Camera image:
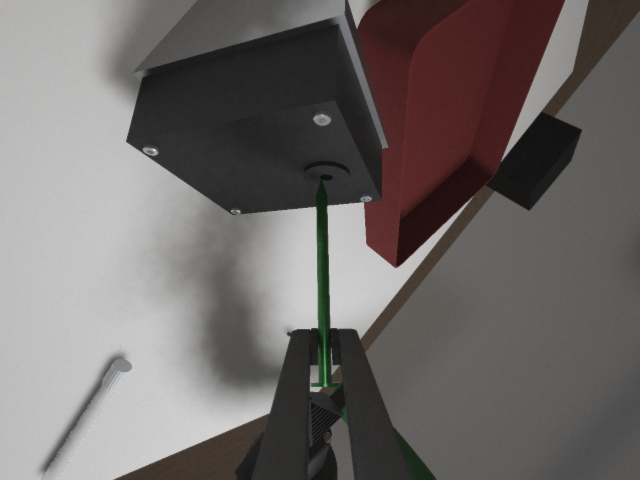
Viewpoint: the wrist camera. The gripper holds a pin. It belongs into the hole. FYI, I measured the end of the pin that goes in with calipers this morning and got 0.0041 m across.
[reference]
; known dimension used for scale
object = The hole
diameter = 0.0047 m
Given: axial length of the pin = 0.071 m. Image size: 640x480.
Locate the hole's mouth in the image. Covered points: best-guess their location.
[326, 177]
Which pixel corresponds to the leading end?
[321, 180]
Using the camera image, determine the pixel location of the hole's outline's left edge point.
[320, 177]
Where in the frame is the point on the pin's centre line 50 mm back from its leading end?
[324, 317]
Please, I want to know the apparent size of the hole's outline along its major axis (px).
13 px
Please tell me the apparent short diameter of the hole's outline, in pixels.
6 px
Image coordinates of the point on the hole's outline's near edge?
[326, 174]
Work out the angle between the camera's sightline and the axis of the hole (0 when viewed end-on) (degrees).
62°
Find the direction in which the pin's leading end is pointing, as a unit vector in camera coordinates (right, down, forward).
[-0.02, -0.94, 0.33]
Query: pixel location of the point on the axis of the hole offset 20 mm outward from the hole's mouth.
[323, 228]
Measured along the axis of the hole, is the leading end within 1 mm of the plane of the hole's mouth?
yes
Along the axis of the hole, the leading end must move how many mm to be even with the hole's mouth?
0 mm
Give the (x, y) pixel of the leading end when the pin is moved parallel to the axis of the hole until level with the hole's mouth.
[321, 180]
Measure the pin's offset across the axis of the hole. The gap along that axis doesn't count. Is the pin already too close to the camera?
No
